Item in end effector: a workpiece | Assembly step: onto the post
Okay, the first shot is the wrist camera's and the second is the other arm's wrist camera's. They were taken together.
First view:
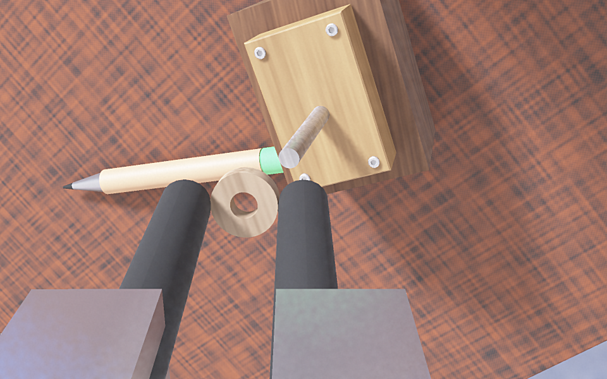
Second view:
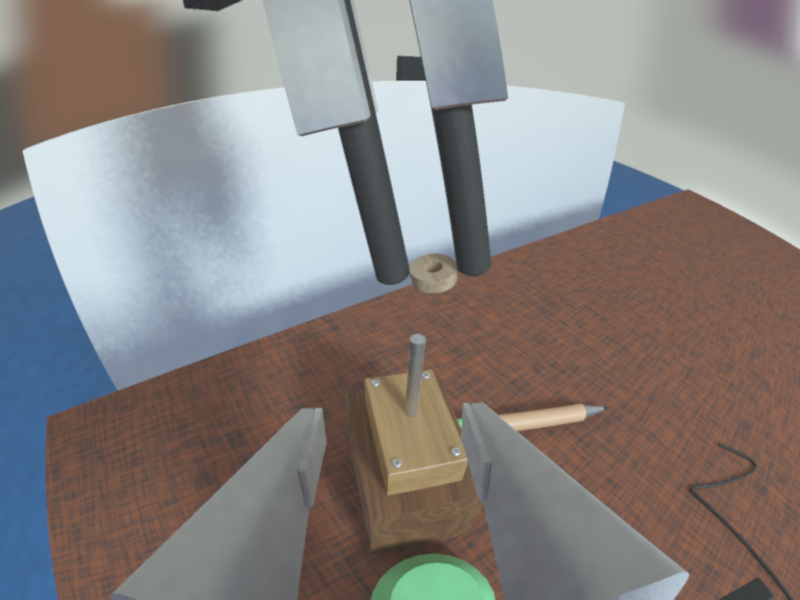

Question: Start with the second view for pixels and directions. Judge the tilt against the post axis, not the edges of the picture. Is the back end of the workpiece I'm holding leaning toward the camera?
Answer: Yes.
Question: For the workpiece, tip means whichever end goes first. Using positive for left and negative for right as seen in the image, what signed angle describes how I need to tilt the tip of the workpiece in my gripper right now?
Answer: 8°
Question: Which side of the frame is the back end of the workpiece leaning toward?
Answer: Left
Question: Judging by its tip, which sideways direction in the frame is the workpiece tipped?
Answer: Right
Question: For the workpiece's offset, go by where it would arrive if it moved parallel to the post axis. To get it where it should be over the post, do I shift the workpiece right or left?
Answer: left
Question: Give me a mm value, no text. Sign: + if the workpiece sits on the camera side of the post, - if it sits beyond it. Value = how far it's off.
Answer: -1.7
